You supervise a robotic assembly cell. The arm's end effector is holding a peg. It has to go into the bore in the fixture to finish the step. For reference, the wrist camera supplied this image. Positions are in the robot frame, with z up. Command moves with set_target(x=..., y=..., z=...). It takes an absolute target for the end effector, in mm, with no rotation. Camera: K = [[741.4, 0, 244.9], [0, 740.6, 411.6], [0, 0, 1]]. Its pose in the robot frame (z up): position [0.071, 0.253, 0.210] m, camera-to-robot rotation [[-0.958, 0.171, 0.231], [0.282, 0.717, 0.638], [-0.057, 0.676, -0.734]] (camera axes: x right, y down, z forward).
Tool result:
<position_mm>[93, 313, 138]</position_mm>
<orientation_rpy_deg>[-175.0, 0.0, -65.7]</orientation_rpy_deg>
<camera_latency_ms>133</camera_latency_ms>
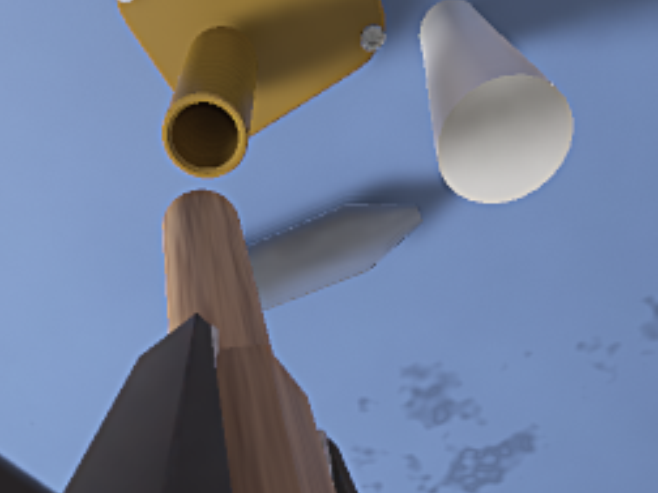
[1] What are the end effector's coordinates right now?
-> [93, 313, 138]
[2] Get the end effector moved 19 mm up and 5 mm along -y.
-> set_target(x=93, y=308, z=157)
